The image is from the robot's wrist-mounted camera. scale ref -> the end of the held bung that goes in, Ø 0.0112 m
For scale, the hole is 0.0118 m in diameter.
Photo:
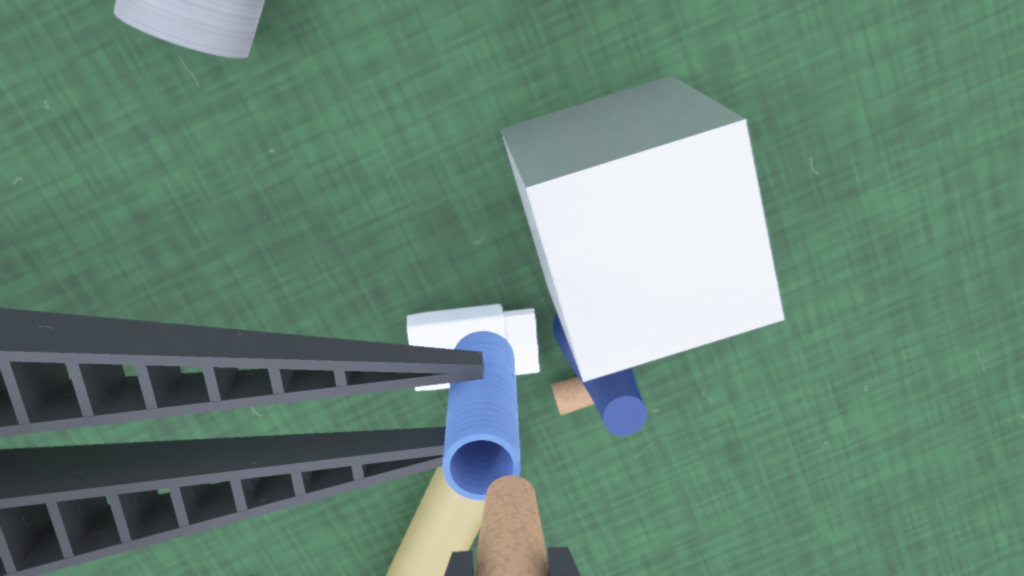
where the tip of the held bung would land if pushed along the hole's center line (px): (510, 476)
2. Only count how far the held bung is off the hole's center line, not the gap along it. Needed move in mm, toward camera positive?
2 mm
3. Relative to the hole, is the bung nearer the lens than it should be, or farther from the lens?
Farther
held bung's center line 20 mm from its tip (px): (511, 573)
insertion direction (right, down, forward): [-0.02, -0.38, 0.93]
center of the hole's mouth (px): (481, 467)
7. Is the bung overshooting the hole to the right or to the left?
right
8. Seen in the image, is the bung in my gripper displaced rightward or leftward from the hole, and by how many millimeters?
Rightward, 5 mm
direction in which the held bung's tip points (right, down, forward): [-0.01, -0.41, 0.91]
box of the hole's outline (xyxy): [449, 440, 513, 494]
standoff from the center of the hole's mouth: 6 mm
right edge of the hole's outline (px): (513, 467)
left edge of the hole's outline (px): (449, 468)
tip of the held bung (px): (510, 495)
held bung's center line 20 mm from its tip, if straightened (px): (513, 569)
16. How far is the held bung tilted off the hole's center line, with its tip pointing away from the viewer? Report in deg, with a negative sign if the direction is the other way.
-2
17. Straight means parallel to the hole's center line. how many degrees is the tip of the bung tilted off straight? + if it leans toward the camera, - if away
+2°
